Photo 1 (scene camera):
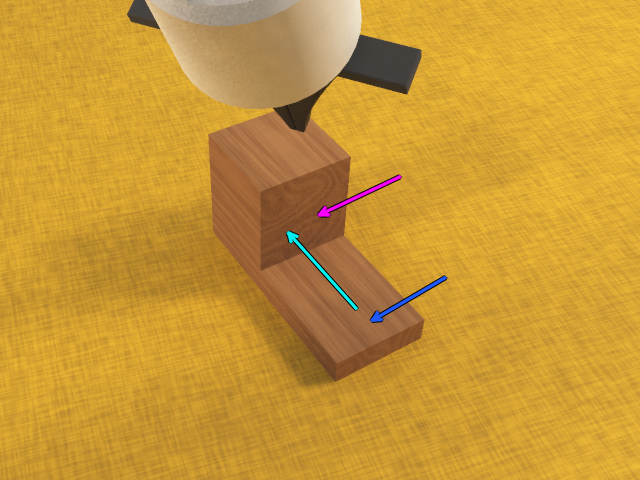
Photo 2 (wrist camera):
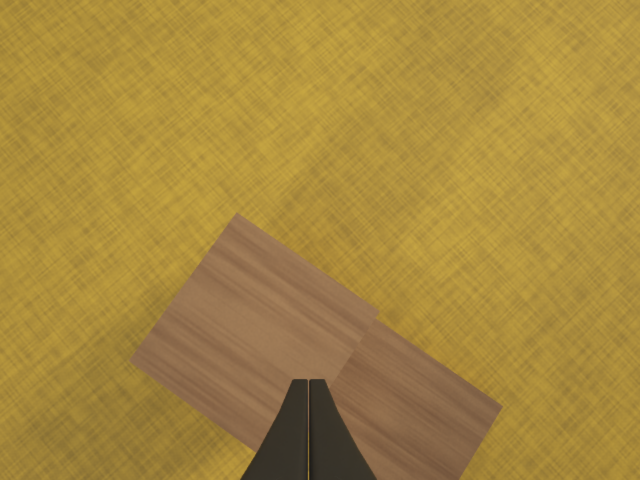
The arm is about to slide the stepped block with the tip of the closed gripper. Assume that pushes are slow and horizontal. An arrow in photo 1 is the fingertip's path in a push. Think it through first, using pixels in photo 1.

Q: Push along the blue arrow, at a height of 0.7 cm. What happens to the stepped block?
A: Center of mass: (291, 219)
Path: (445, 277) to (372, 320)
Looking along the push, its line passes 6.1 cm left of the center of mass.
Pushing on the left turns it clockwise.
Answer: It slides, and turns clockwise by about 20° (seen from above).
